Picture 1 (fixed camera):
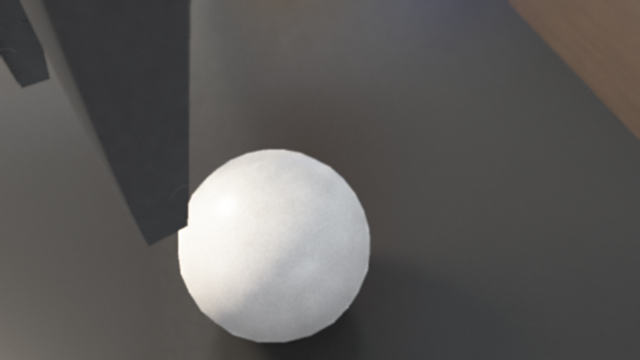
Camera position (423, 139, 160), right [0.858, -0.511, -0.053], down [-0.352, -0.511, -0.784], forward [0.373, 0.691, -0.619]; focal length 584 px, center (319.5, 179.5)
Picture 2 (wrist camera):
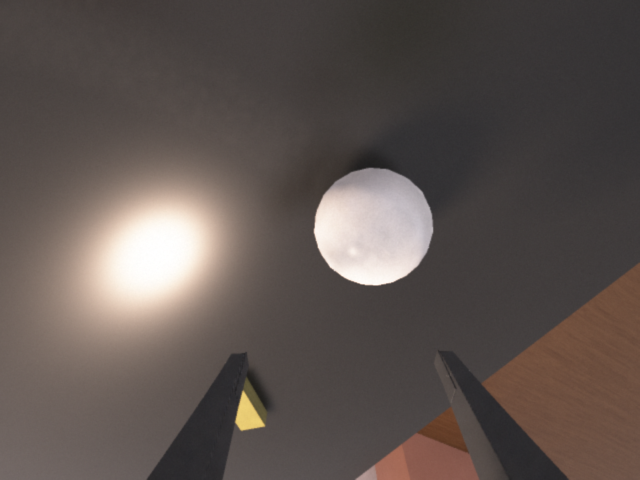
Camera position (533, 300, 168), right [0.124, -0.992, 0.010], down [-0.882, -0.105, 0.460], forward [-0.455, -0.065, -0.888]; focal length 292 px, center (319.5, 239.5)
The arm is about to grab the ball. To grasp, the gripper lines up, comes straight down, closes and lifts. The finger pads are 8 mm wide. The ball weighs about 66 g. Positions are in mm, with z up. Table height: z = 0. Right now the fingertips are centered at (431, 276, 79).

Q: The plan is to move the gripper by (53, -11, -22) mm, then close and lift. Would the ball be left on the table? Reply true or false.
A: true

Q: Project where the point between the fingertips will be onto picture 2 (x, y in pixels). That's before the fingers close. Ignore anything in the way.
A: (383, 230)

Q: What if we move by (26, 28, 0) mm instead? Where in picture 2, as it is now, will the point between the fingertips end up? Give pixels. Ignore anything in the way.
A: (280, 305)

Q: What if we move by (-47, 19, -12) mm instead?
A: (291, 397)

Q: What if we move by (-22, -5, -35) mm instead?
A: (339, 335)

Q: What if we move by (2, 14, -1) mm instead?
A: (310, 349)
